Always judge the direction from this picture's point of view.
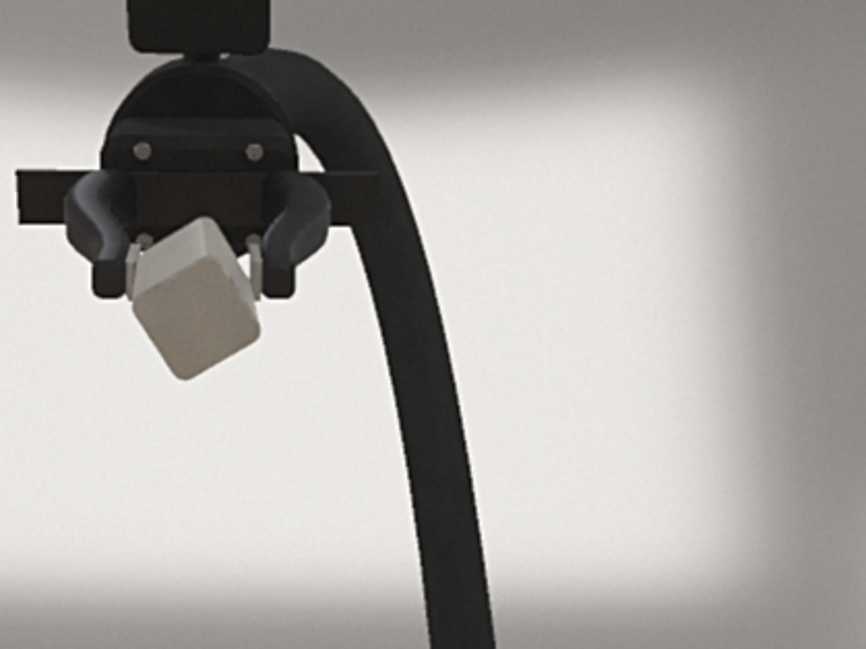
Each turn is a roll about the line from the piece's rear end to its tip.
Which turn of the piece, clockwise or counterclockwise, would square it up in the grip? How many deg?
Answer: 30.9 deg clockwise
